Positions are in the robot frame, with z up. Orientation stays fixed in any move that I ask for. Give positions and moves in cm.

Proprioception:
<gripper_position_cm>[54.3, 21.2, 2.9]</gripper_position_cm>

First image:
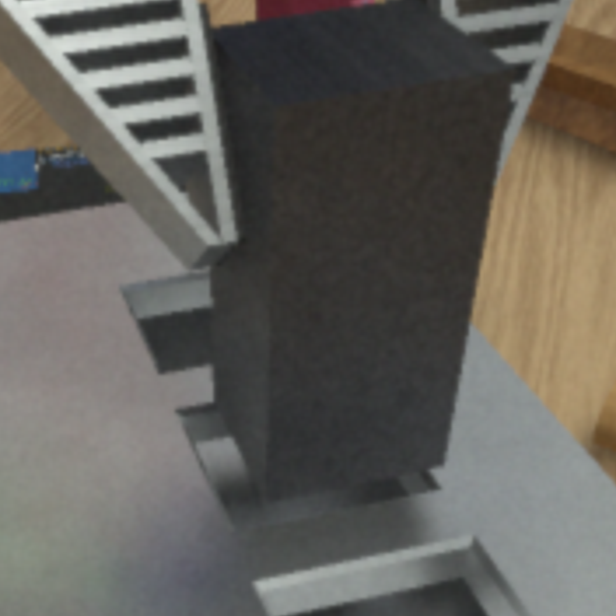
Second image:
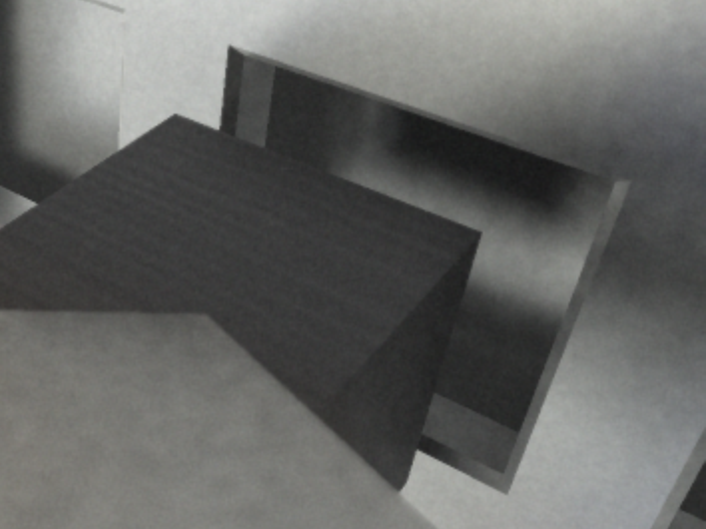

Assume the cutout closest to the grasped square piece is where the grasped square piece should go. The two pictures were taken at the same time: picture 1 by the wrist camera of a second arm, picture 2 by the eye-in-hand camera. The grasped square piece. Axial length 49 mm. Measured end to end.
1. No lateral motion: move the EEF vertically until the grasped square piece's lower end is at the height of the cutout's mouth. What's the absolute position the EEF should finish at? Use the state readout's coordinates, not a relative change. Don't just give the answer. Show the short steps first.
Now at [54.3, 21.2, 2.9]
Move by [0.0, 0.0, -0.5]
x: 54.3 + 0.0 = 54.3
y: 21.2 + 0.0 = 21.2
z: 2.9 - 0.5 = 2.4
Answer: [54.3, 21.2, 2.4]
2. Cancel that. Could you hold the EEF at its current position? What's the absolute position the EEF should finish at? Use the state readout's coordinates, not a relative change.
[54.3, 21.2, 2.9]
